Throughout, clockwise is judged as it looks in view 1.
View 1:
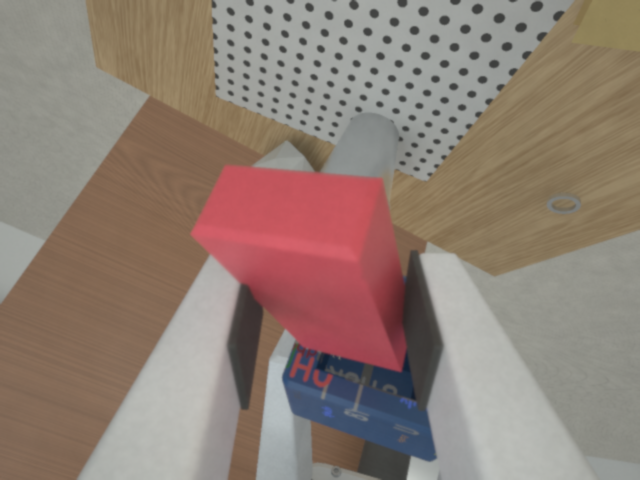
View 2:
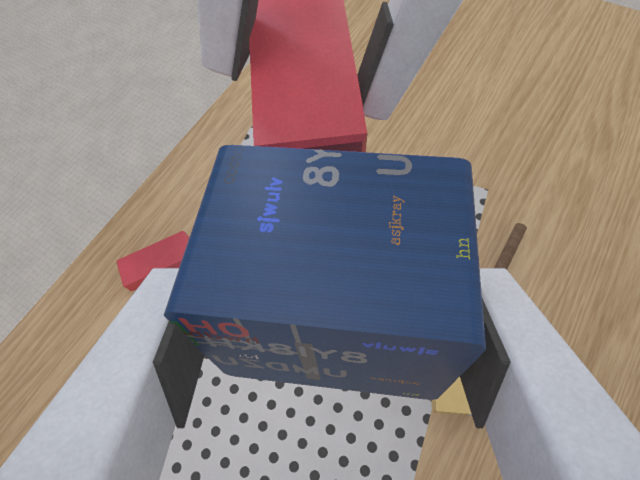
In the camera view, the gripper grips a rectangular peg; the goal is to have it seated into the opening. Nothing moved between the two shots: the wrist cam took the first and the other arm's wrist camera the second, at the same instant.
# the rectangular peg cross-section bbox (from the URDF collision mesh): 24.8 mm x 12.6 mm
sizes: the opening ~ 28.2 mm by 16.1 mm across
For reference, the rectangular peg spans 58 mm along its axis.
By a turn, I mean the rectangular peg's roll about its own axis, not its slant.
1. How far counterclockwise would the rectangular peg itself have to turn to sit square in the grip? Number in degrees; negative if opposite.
17

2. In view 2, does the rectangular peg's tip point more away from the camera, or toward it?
Toward
